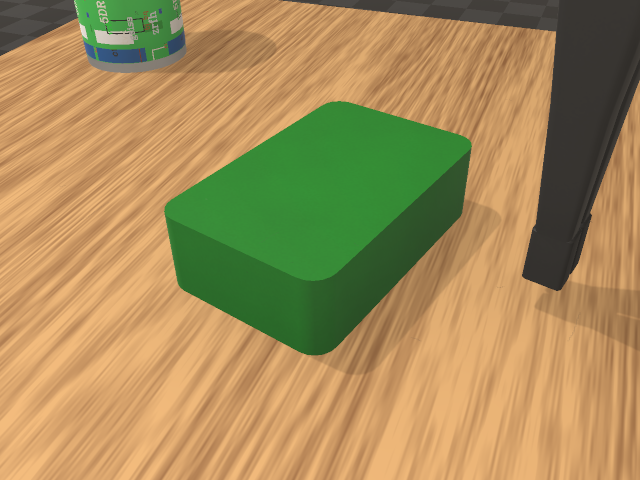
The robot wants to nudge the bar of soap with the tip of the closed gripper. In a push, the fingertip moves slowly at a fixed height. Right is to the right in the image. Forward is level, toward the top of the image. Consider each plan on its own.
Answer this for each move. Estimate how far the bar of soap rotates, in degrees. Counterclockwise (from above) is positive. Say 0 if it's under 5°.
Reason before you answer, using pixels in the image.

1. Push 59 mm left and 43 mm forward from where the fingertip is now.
Center of mass: [328, 208]
Path: [550, 269] to [344, 192]
Looking along the push, its line passes 16 mm right of the center of mass.
Pushing on the right turns it counterclockwise.
Answer: 23

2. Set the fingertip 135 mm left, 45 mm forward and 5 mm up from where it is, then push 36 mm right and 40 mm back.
Center of mass: [328, 208]
Path: [127, 180] to [217, 250]
Looking along the push, its line passes 40 mm right of the center of mass.
Pushing on the right turns it counterclockwise.
Answer: 18
